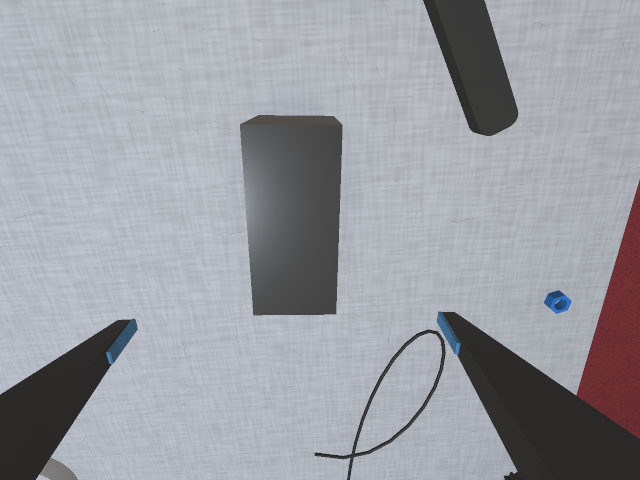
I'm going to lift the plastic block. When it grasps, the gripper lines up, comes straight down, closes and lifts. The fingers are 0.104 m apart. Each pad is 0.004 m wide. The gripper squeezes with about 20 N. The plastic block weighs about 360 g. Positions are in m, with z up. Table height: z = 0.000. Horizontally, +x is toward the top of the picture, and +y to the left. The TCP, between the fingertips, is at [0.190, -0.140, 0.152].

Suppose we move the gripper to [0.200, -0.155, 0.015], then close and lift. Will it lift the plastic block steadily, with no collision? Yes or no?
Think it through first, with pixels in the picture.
Open fingertips: [243, 191] and [393, 189]
Their height above the table: 0.015 m
Way in: clear.
The fingers overlap it by 0.057 m from their tips.
Width at the pads: 0.050 m
Once gripped, the pads press on it about 5° from head-on.
Weight: about 360 g
Center of mass: [295, 210], 0.008 m horizontally from the middle of where it's gripped
The pads can hold that.
Answer: Yes

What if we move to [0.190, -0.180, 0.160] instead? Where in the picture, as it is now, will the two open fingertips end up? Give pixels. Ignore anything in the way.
[249, 334] and [561, 326]

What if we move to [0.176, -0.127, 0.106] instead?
[157, 290] and [373, 285]
